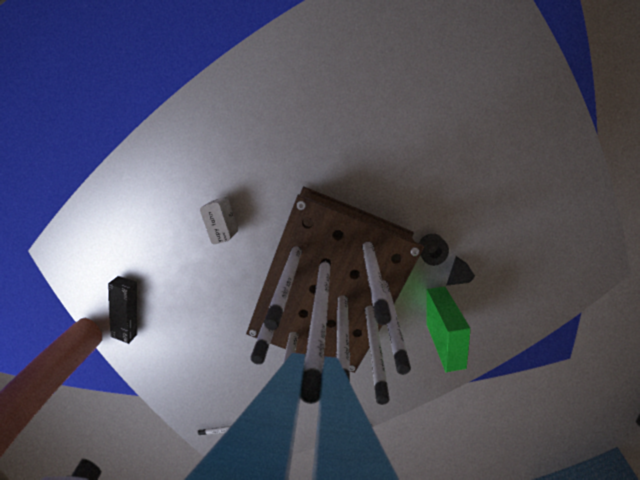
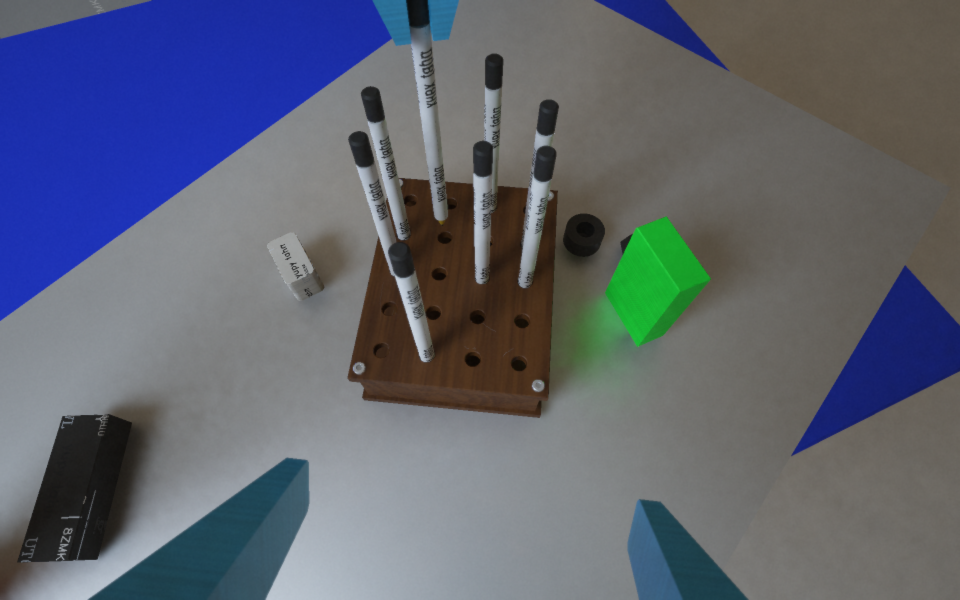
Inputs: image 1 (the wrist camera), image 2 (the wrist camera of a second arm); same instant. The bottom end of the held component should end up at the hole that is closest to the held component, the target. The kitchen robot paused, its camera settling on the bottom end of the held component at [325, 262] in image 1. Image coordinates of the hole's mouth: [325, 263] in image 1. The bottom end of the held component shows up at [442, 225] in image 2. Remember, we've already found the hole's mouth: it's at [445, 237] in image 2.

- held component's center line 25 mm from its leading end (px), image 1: [323, 275]
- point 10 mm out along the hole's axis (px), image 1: [325, 268]
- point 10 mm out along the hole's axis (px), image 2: [443, 227]
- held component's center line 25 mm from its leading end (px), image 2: [439, 199]
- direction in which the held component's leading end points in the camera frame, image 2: [0.00, 0.43, 0.90]
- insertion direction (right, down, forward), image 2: [0.00, 0.43, 0.90]
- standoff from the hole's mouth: 6.8 mm
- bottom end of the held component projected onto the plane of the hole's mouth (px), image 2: [443, 232]
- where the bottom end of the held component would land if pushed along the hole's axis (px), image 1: [325, 258]
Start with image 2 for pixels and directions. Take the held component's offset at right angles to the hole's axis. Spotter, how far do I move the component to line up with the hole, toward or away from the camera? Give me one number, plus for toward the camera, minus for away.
+3.7 mm
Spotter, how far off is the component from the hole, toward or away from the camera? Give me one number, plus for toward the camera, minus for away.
-3.7 mm
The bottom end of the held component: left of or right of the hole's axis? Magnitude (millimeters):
0.7 mm left
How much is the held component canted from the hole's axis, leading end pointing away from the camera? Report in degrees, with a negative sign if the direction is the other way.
0
